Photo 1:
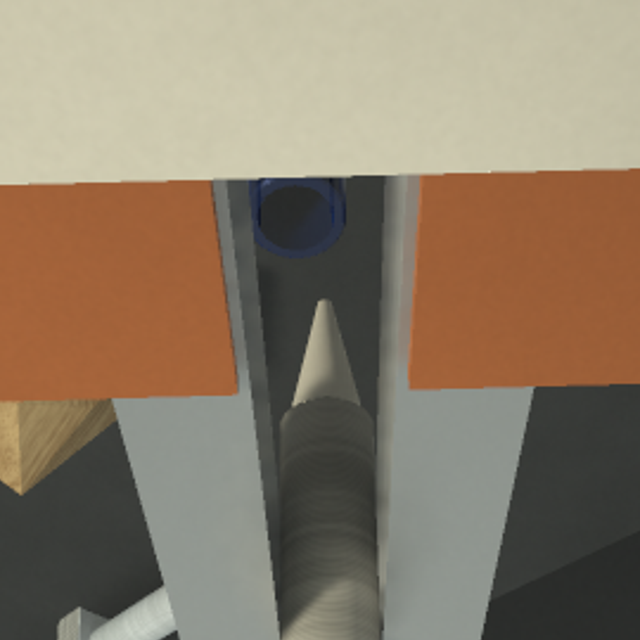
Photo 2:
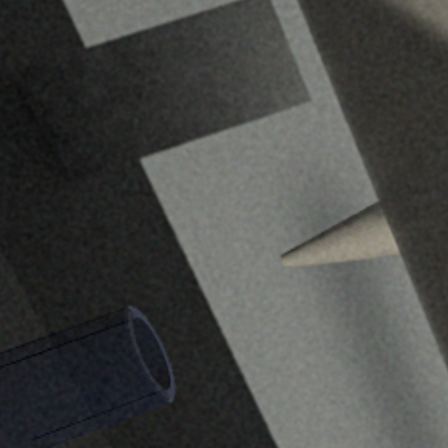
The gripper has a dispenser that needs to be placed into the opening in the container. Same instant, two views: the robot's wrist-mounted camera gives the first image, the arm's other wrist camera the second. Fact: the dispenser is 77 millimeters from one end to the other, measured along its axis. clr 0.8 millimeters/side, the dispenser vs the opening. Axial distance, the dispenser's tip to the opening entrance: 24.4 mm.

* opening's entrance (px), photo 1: [295, 218]
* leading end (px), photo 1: [324, 304]
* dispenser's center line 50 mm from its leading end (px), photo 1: [330, 602]
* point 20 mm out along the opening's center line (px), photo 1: [297, 312]
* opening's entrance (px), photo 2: [152, 353]
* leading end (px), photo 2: [282, 261]
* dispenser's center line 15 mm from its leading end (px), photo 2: [372, 233]
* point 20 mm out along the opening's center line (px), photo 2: [273, 308]
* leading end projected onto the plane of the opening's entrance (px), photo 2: [130, 316]
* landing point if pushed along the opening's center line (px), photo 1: [320, 188]
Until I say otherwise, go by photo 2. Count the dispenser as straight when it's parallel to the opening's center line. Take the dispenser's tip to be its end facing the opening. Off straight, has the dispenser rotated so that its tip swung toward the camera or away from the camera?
Toward the camera
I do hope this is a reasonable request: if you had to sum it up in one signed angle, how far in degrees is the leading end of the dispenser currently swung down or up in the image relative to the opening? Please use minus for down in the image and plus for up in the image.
+2°
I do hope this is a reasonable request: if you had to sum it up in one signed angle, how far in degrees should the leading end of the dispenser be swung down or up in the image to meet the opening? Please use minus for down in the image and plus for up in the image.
-2°
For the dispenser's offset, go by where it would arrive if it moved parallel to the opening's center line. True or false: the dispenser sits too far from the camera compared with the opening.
False
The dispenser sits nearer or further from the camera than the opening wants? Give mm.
Nearer, 2.7 mm.
